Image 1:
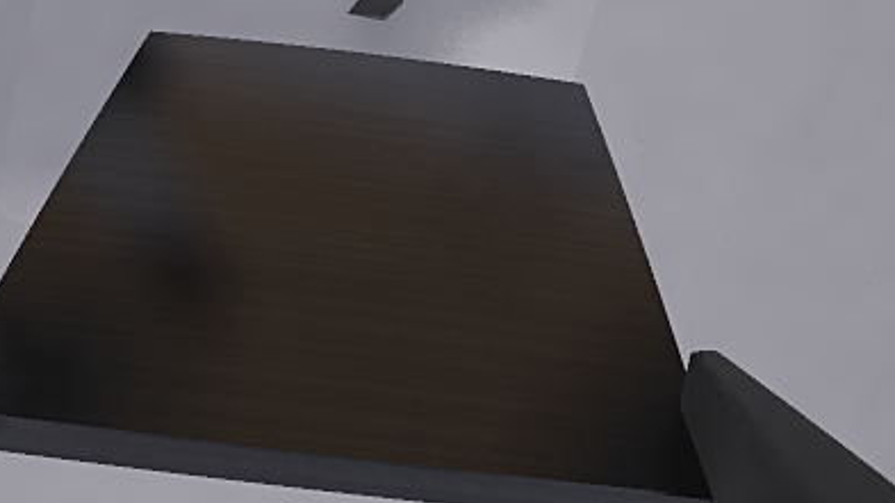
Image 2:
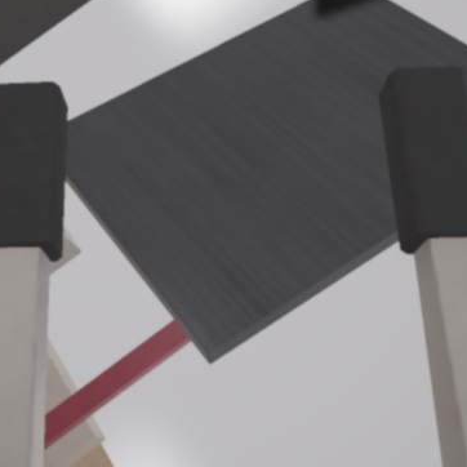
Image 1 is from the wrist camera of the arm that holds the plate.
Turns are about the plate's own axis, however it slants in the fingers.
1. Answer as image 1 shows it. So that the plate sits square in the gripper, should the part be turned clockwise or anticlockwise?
Anticlockwise
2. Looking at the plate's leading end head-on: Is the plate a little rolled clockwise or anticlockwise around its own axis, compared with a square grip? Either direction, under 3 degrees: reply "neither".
Anticlockwise
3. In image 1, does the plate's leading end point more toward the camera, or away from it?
Away
